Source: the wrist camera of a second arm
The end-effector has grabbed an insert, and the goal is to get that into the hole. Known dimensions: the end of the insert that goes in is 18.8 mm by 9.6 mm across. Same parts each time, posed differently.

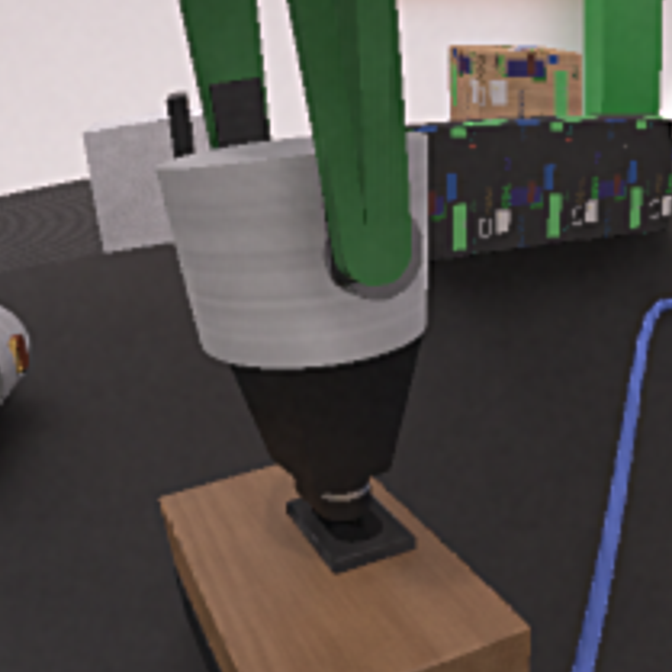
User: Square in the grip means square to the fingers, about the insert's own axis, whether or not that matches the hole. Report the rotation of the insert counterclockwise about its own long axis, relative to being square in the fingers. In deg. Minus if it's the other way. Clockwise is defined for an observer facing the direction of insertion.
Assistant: 7
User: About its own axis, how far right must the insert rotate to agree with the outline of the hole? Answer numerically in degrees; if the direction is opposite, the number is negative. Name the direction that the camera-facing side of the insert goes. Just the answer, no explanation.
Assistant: -7
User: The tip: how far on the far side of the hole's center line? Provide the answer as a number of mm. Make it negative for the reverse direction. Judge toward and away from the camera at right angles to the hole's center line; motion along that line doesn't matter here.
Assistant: -1
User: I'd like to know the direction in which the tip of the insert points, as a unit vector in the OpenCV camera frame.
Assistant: [0.12, 0.85, 0.52]

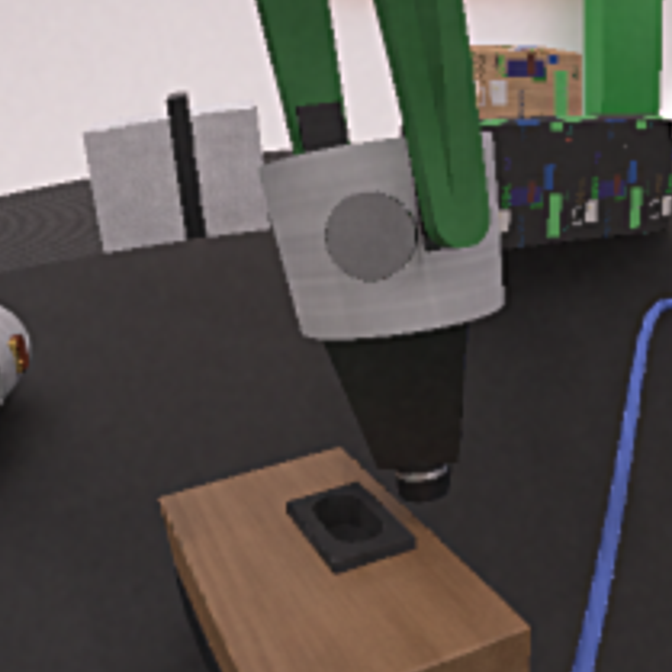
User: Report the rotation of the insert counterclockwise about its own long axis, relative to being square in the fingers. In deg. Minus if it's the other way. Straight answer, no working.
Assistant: -32
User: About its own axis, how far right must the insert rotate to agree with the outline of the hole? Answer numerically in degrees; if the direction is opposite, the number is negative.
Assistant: 32
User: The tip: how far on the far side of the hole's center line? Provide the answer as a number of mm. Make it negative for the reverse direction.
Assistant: 6
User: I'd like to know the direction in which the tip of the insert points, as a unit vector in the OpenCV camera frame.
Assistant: [0.18, 0.91, 0.37]

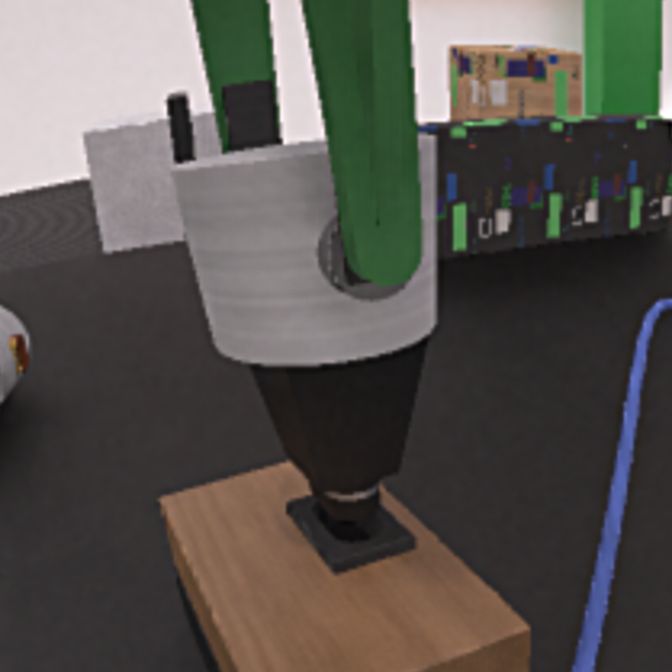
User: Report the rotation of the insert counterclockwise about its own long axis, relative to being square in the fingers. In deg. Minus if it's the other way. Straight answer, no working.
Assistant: 0
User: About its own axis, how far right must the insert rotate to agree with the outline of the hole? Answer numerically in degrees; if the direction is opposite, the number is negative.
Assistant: 0
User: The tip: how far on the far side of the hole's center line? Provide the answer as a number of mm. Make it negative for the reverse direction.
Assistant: 0
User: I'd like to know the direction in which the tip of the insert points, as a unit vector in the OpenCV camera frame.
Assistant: [0.13, 0.86, 0.50]

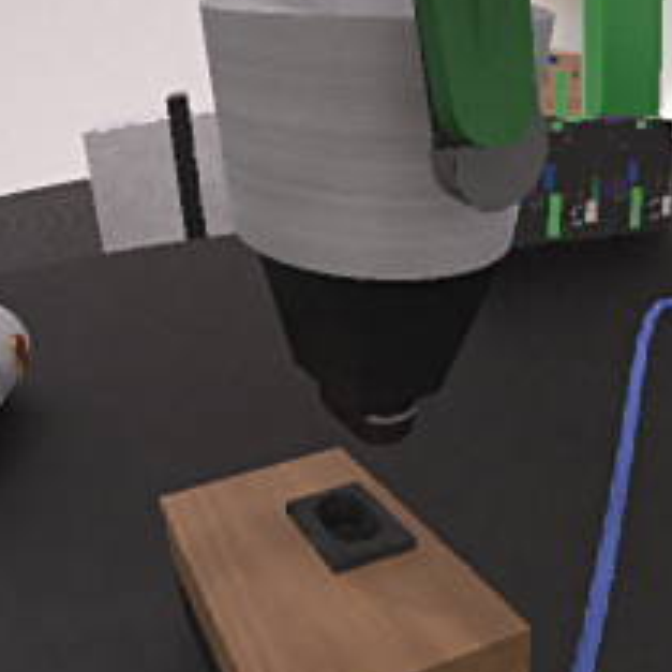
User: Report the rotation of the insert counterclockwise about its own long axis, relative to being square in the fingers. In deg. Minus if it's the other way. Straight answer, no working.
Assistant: 10
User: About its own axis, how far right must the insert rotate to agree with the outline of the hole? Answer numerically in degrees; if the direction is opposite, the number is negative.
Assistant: -9
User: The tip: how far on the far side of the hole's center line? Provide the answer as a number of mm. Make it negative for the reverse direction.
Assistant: -12
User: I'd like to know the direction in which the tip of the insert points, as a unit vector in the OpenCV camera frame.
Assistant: [0.02, 0.72, 0.69]
